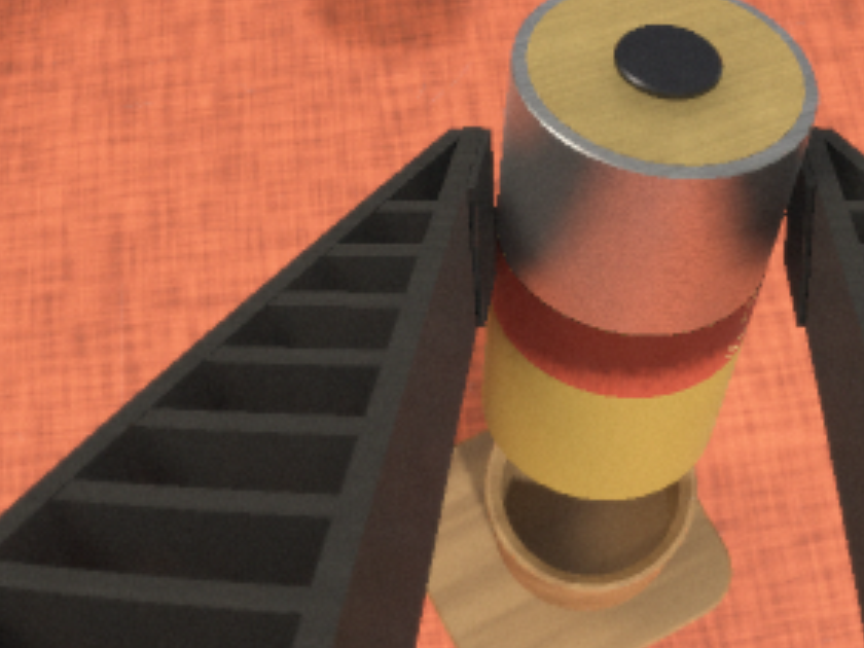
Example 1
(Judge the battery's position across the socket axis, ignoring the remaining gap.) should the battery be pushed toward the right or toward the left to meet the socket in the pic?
toward the right
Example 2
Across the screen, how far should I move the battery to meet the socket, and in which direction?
1 mm to the right
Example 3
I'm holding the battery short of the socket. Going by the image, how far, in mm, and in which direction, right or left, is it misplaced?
1 mm, left
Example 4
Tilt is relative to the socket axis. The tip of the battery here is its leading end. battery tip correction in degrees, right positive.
4
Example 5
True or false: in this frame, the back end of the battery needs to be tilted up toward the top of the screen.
False
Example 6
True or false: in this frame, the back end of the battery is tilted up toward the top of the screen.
True
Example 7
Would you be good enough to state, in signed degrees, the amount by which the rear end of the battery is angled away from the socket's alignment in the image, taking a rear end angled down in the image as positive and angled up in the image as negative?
-21°
